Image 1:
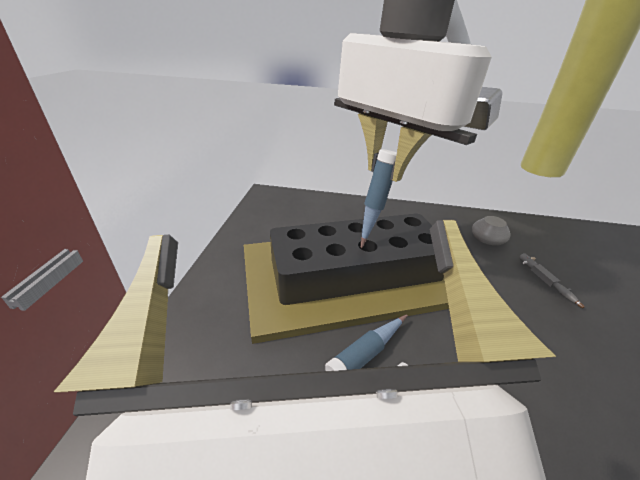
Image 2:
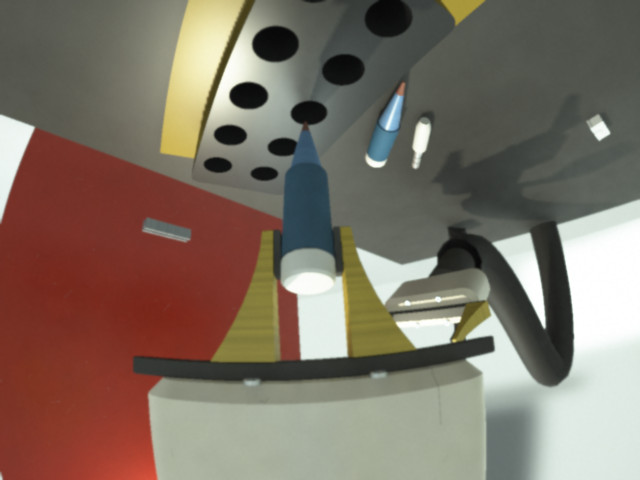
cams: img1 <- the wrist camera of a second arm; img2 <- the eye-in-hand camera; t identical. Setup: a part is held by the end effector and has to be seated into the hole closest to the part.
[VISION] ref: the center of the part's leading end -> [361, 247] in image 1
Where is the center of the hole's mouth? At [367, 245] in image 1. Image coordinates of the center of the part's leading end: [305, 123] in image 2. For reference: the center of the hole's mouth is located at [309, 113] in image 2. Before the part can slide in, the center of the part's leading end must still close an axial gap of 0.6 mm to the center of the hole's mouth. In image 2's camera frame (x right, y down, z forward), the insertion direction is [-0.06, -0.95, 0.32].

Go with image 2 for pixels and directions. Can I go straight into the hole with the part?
No. Tilt the part's rear end 15° away from the camera, pivoting on its leading end. Shift the part 2.0 mm right and 6.5 mm toward the camera. Then guide it straight in.
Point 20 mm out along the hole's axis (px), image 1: [370, 227]
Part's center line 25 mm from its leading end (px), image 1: [369, 222]
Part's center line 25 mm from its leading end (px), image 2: [305, 154]
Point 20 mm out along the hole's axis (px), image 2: [310, 145]
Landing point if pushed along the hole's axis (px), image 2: [305, 122]
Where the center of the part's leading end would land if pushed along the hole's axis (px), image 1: [361, 247]

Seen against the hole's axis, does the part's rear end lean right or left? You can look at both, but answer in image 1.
Right
